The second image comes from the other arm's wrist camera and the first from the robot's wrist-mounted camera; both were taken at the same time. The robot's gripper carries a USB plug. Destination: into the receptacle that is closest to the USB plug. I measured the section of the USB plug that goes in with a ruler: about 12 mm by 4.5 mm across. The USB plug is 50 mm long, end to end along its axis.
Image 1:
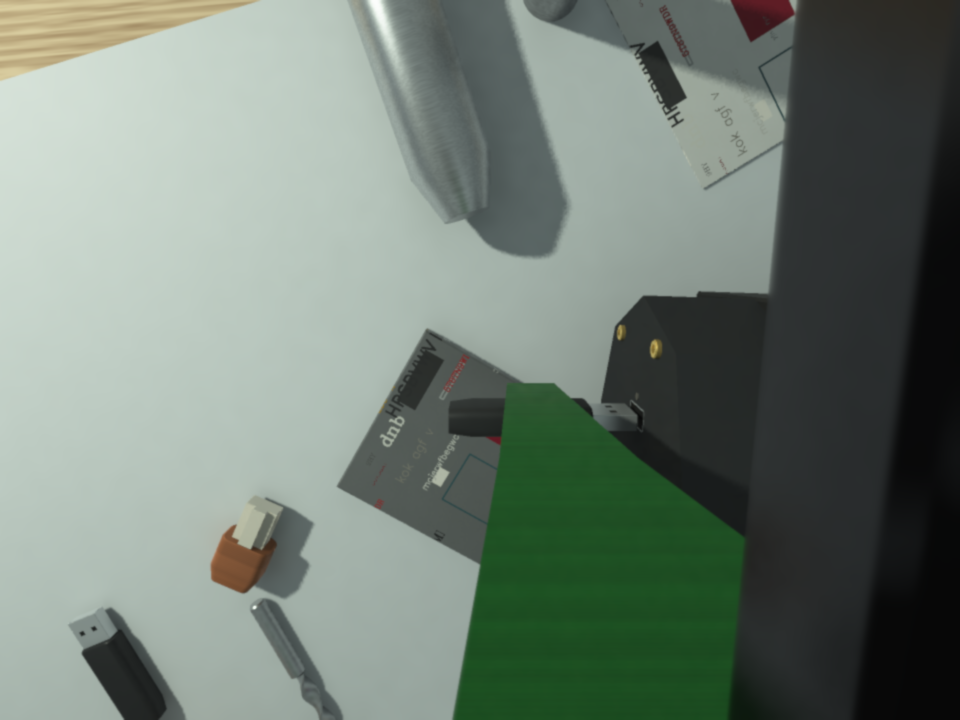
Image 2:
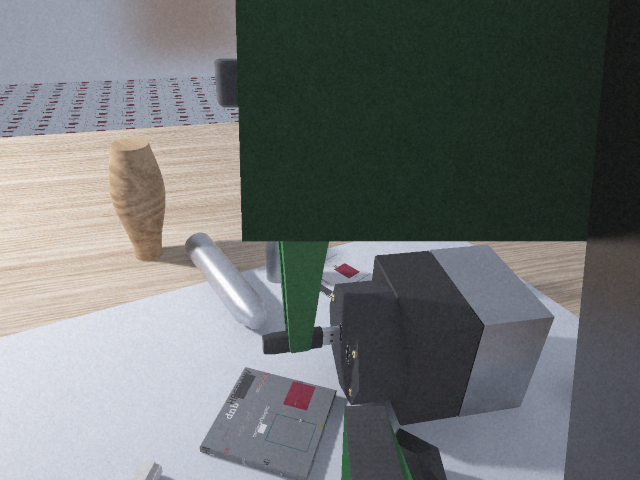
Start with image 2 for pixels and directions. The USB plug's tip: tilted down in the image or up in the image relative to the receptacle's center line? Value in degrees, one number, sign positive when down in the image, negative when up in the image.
-1
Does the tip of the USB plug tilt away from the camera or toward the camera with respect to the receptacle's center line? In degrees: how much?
2° away
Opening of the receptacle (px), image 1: [636, 415]
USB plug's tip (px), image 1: [631, 416]
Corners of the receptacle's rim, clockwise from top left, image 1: [630, 400], [644, 412], [642, 431], [629, 417]
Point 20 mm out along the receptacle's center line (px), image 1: [563, 412]
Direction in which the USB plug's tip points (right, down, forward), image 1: [1.00, 0.00, 0.00]
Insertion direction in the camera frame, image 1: [1.00, 0.04, -0.01]
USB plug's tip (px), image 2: [339, 334]
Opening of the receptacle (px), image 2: [340, 332]
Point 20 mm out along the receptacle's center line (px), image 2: [310, 336]
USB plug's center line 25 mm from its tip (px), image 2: [301, 339]
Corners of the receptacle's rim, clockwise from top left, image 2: [340, 322], [342, 328], [341, 342], [339, 337]
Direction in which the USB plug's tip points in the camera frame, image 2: [0.97, -0.09, 0.23]
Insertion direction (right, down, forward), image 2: [0.98, -0.08, 0.20]
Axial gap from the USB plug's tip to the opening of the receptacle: 1.2 mm
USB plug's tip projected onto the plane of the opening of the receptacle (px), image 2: [341, 334]
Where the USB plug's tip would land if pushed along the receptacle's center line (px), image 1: [635, 417]
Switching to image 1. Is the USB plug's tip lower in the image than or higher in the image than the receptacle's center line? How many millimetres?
0.5 mm lower
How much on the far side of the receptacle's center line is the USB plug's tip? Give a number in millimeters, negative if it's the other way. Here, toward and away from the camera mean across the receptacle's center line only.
0.8
